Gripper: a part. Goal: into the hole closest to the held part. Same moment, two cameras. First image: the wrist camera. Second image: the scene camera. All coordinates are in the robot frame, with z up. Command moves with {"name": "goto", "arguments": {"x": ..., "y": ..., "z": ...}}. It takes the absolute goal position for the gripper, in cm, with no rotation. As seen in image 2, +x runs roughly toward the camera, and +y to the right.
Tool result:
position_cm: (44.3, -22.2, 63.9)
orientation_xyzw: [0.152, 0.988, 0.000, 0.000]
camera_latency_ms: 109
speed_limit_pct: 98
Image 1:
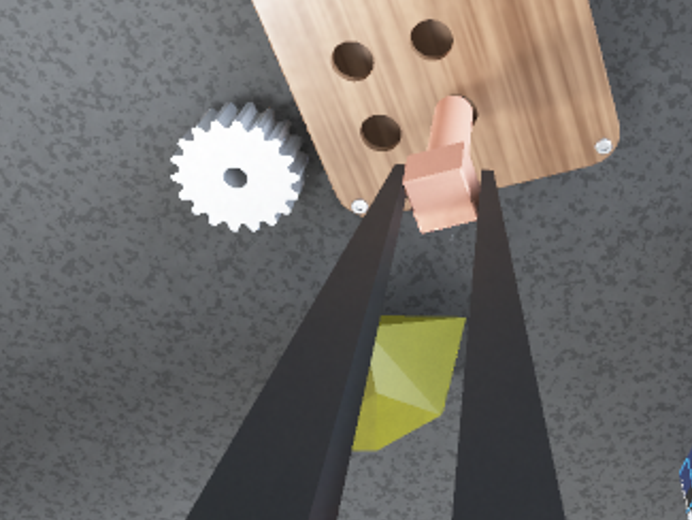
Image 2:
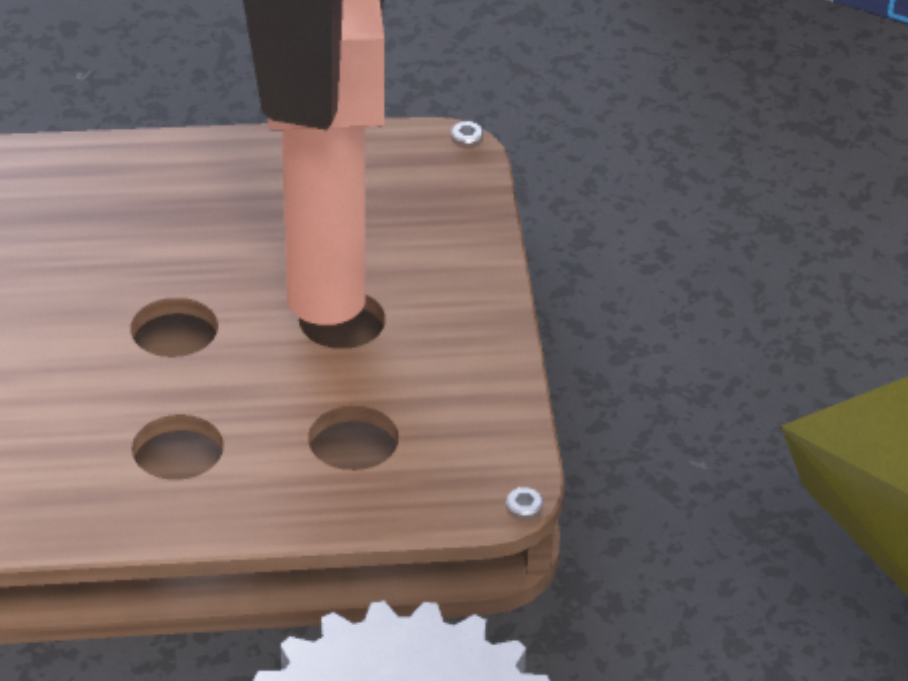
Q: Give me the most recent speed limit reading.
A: 98%

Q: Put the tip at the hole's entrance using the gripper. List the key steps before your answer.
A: Now at (44.3, -22.2, 63.9)
Move by (0.0, 0.2, -0.2)
x: 44.3 + 0.0 = 44.3
y: -22.2 + 0.2 = -22.0
z: 63.9 - 0.2 = 63.7
Answer: {"name": "goto", "arguments": {"x": 44.3, "y": -22.0, "z": 63.7}}

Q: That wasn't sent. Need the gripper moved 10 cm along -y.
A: {"name": "goto", "arguments": {"x": 44.3, "y": -32.2, "z": 63.9}}
